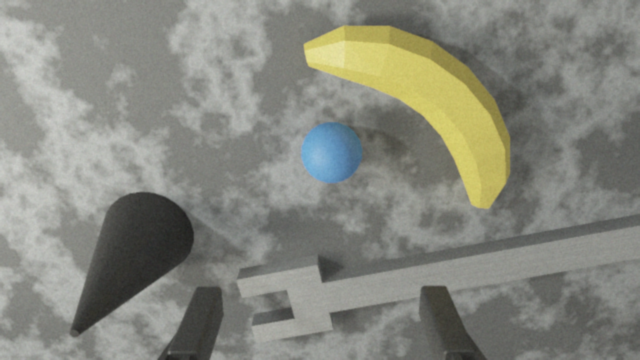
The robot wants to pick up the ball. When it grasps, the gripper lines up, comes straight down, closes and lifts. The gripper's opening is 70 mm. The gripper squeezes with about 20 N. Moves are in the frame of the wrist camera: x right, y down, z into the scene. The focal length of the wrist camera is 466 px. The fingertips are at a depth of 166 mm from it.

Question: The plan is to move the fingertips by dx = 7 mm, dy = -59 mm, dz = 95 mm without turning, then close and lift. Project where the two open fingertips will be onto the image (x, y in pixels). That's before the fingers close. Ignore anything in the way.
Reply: [271, 151] and [396, 151]

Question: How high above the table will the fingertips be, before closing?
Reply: 11 mm

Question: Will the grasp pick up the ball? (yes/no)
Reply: yes

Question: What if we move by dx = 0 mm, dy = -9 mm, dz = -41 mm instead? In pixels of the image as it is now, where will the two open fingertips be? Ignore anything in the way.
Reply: [191, 308] and [451, 306]

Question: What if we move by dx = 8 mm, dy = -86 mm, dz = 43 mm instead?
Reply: [259, 83] and [415, 83]

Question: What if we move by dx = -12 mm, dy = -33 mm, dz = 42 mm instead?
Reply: [216, 203] and [373, 202]
